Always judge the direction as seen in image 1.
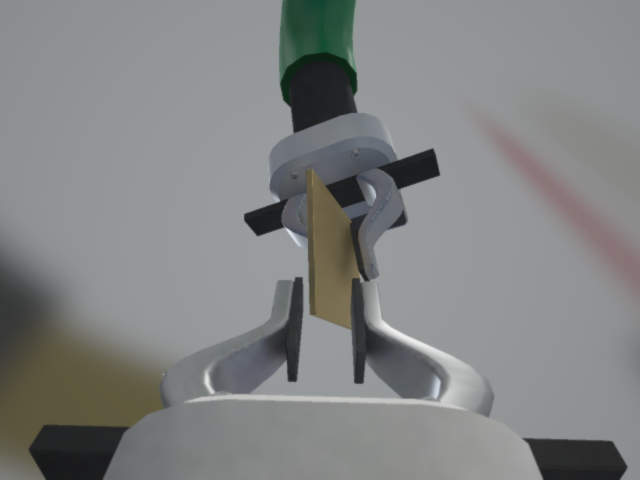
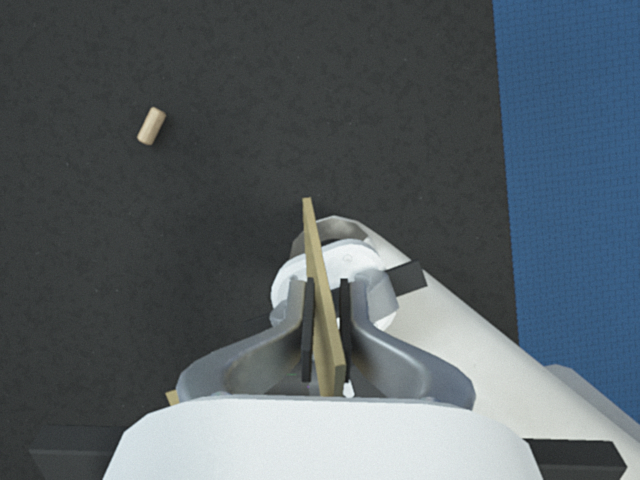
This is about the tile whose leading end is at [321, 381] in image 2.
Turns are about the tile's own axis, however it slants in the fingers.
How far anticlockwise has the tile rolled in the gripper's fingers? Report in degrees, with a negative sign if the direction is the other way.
-11
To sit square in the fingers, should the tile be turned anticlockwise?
Yes
